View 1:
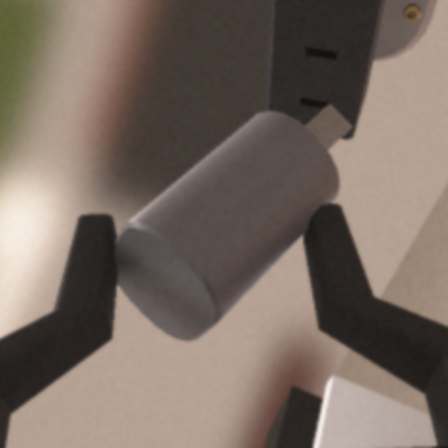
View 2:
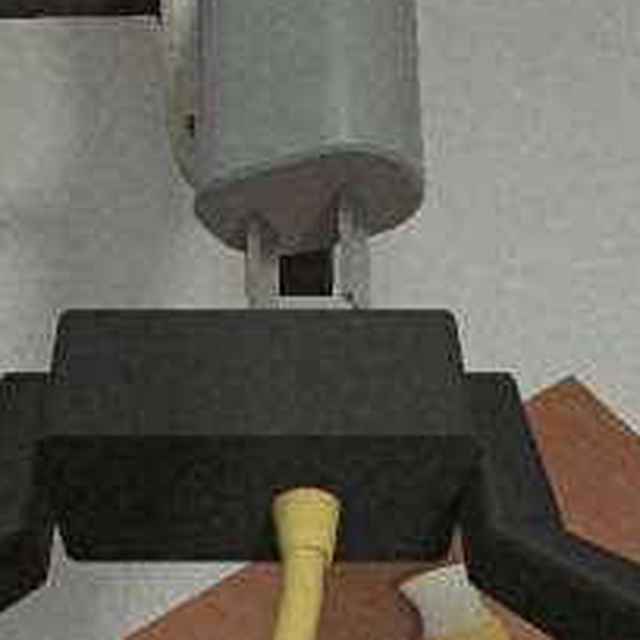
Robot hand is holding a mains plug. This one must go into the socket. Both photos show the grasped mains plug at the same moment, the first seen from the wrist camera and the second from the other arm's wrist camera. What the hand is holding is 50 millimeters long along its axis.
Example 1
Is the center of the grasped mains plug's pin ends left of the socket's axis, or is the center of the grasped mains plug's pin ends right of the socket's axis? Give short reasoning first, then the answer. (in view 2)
Tip at [309, 317], socket at [300, 379]
Gap along the axis ≈ 15.2 mm
Pushed straight in, it lands at [313, 408]
Its miss has a component of 11.3 px right
Scale that way ≈ 8.77 px/mm
Offset = 11.3 / 8.77 = 1.3 mm
Answer: Right

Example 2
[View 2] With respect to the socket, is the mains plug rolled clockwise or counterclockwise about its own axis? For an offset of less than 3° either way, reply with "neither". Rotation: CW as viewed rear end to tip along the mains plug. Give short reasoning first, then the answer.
Across its tip, its midline runs from [258, 328] to [362, 306]
Matched to the socket, that would run from [252, 317] to [365, 317]
So it's rolled about 27° clockwise
Answer: Clockwise

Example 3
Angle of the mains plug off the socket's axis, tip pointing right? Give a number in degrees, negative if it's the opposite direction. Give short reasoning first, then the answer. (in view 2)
Tip at [309, 317]
30 mm back along its center line: [306, 112]
If it were straight, that would be at [302, 172]
The difference has a component of 5.9 px right
At about 7.22 px/mm, that's 5.9 / 7.22 = 0.8 mm
Its rear end leans asin(0.8 / 30) = 2° that way, so its tip points left
Answer: -2

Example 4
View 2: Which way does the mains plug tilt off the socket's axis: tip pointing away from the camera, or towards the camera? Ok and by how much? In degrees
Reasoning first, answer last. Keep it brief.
Tip at [309, 317]
30 mm back along its center line: [306, 112]
If it were straight, that would be at [302, 172]
The difference has a component of 67.7 px towards the camera
At about 6.3 px/mm, that's 67.7 / 6.3 = 10.7 mm
Its rear end leans asin(10.7 / 30) = 21° that way, so its tip points away from the camera
Answer: 21° away

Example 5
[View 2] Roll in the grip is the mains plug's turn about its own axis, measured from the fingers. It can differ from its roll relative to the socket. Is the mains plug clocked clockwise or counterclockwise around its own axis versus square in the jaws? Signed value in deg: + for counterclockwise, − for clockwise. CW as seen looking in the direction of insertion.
-26

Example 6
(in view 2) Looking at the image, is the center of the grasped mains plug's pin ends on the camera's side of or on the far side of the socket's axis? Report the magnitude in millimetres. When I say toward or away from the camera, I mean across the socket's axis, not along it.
5.1 mm to the far side

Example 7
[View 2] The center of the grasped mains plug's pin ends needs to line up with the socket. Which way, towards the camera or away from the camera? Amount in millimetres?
5.1 mm towards
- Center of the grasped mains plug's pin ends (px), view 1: [324, 133]
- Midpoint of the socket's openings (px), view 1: [318, 79]
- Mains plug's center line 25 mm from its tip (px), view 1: [250, 202]
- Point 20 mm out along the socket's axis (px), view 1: [296, 137]
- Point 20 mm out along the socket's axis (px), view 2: [296, 261]
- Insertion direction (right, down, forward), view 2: [0.00, 0.79, -0.61]
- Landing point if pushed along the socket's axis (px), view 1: [339, 89]
